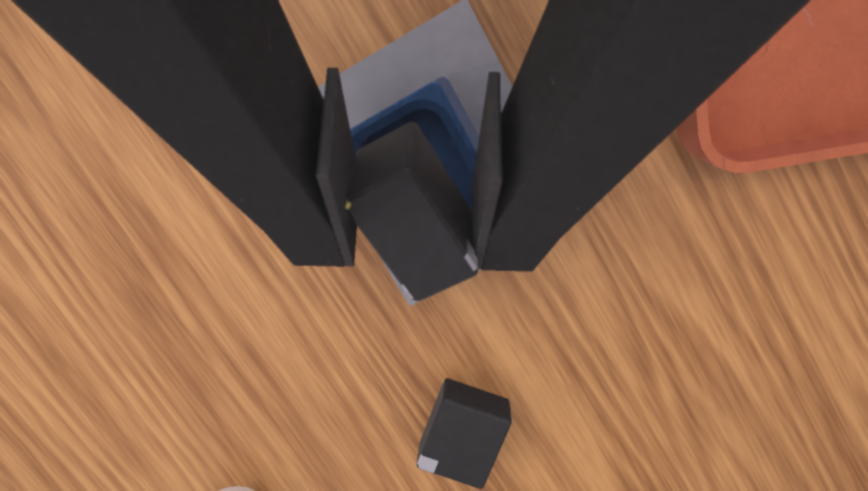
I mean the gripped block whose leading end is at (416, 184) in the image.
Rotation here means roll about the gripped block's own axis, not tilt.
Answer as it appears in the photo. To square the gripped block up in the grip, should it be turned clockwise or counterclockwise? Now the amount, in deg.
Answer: Clockwise, 31 degrees
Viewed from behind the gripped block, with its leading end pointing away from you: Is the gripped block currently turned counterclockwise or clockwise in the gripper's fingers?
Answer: Counterclockwise
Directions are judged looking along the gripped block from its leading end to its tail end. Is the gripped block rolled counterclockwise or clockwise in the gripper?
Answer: Clockwise
